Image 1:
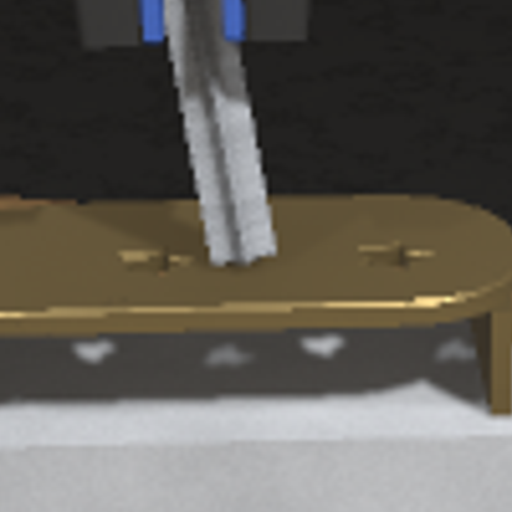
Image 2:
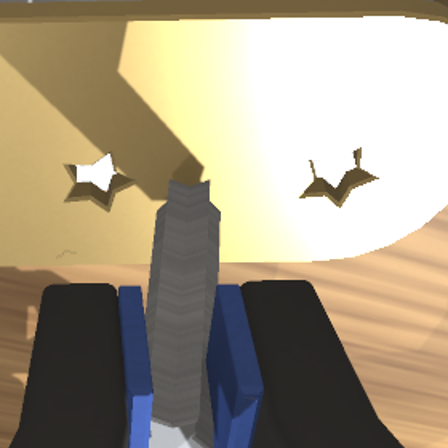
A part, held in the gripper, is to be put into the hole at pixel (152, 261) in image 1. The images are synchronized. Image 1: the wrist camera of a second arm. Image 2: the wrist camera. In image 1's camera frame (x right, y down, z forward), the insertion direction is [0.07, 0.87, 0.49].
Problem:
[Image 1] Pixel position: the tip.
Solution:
x=244, y=257
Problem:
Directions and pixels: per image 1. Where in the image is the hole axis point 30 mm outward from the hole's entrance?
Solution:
x=139, y=37
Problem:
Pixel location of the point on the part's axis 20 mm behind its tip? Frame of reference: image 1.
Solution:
x=215, y=105
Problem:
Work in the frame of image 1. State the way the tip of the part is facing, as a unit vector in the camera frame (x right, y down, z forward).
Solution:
[0.20, 0.91, 0.35]
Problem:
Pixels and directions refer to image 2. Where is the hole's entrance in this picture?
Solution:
x=97, y=183
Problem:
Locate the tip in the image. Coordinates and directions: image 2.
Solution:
x=188, y=201
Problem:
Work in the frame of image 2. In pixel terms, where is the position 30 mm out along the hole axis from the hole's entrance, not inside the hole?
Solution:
x=106, y=374
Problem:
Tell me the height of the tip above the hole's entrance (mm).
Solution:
1
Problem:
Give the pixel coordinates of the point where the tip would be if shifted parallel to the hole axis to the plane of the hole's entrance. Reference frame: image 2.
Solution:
x=188, y=195
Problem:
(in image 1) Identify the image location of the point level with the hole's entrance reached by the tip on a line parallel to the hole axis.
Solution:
x=244, y=265
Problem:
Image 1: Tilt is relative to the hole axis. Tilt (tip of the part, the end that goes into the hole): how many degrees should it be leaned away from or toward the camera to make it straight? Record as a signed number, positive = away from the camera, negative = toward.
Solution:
8°
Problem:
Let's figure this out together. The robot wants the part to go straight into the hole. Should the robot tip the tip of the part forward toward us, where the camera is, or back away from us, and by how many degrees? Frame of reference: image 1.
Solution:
Back away from us, 8 degrees.
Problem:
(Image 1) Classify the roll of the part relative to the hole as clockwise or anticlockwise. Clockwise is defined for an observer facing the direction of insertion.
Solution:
Clockwise
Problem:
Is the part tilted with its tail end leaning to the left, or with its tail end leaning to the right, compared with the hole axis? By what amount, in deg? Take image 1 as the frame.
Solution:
8° left
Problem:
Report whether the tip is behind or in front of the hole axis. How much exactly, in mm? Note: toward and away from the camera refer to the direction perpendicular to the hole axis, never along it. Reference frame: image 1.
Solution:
3 mm in front
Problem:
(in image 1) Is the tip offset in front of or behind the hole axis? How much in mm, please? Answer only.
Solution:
3 mm in front
